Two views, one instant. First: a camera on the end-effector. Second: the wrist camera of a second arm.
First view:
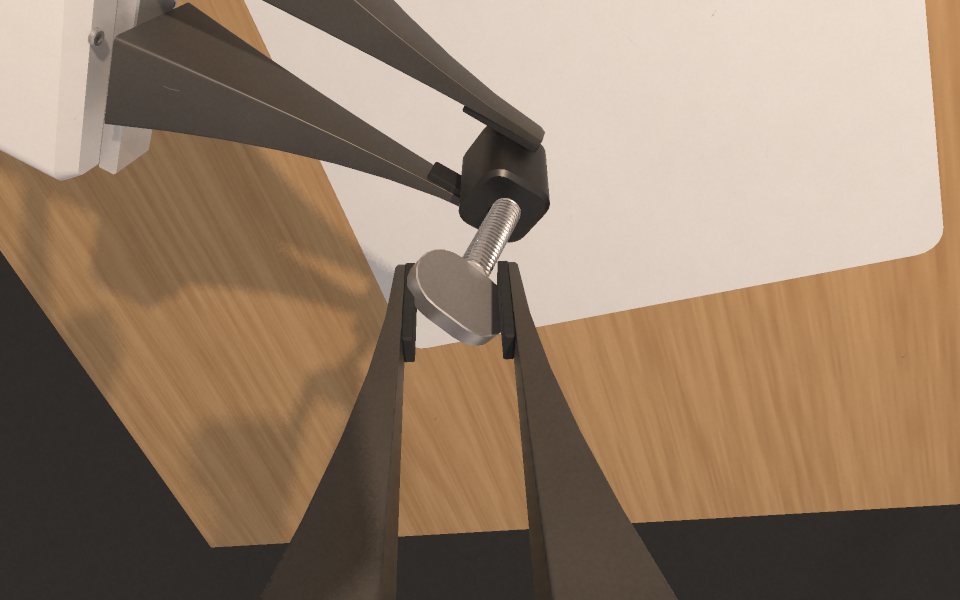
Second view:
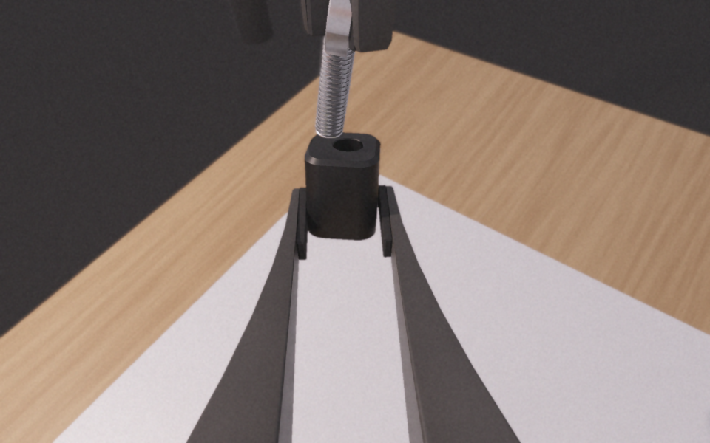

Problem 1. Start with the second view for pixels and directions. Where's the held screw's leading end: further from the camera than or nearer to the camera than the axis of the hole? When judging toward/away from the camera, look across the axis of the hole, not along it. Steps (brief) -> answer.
The second view: tip at (329, 130), hole at (348, 144)
The first view: tip at (507, 209), hole at (503, 214)
Let g be the gap along the axis, d the offset away from the second view's camera, and s the offset to the right in the second view
s ≈ -5.4 mm
In the second view it looks 3.9 mm out along the axis: 0.91 g + 0.42 d + 0.01 s = 3.9
In the first view it looks 0.9 mm across the axis (right is positive): 0.88 d - 0.48 s = 0.9
Solving: g = 5.2 mm, d = -1.9 mm
Final answer: Nearer
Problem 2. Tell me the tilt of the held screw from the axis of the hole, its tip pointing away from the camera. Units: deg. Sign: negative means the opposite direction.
17
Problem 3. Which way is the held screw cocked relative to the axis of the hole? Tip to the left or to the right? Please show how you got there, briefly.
Tip at (329, 130)
30 mm back along its center line: (341, 29)
If it were straight, that would be at (327, 14)
The difference has a component of 14.5 px to the right
At about 4.22 px/mm, that's 14.5 / 4.22 = 3.4 mm
Its tail end leans asin(3.4 / 30) = 7° that way, so its tip points to the left
Final answer: Left
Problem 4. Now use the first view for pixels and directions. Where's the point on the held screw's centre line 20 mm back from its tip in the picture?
(482, 255)
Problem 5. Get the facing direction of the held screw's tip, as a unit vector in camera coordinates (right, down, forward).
[0.33, -0.64, 0.69]
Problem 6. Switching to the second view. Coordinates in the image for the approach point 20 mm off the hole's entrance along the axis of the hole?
(348, 75)
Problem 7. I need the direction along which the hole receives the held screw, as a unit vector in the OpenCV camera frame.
[-0.01, 0.83, 0.56]
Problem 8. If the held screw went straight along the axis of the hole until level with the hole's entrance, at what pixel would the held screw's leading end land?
(329, 147)
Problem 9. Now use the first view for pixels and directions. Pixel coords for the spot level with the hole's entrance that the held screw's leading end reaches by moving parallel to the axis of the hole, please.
(507, 198)
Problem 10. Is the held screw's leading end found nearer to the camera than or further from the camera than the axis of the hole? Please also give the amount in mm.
5.7 mm nearer
